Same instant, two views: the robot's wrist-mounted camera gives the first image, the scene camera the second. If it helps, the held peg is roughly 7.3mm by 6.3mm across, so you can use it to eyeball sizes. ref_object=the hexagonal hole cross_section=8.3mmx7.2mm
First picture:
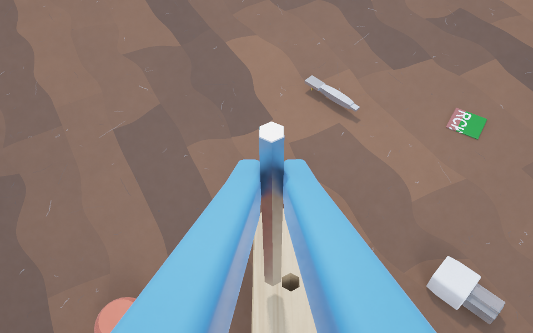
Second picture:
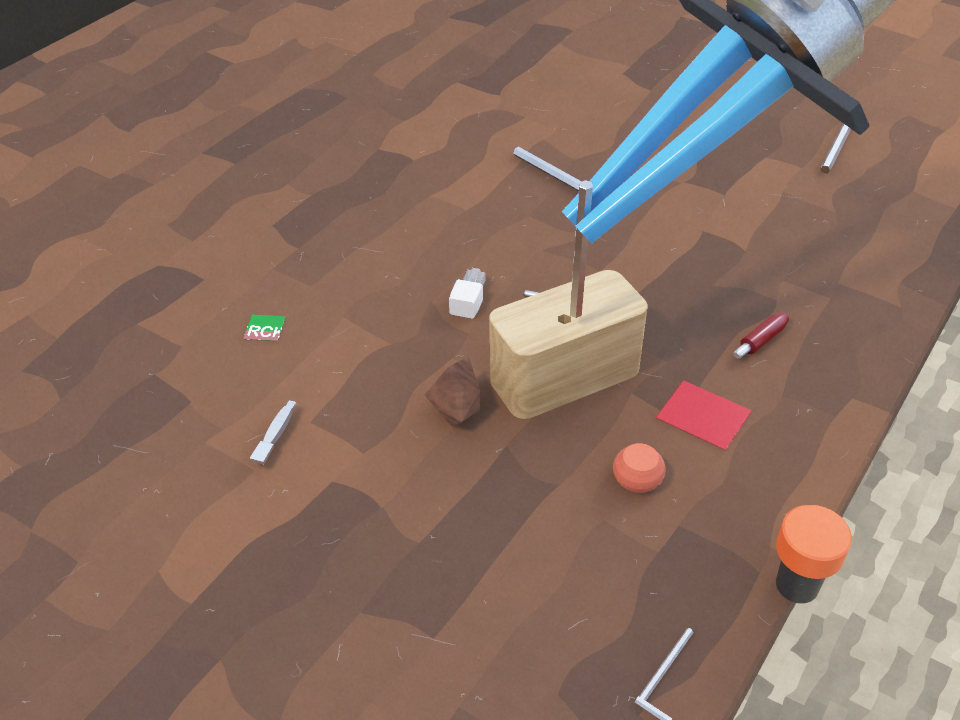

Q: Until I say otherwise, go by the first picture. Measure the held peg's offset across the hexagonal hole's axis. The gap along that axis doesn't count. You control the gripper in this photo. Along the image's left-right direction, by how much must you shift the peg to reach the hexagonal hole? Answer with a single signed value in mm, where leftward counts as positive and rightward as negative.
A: -7.2 mm
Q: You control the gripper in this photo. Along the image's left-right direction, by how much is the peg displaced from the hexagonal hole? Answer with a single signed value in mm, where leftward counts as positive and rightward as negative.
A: +7.2 mm
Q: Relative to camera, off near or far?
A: Near
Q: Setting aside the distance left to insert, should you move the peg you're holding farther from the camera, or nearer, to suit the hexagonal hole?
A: Farther
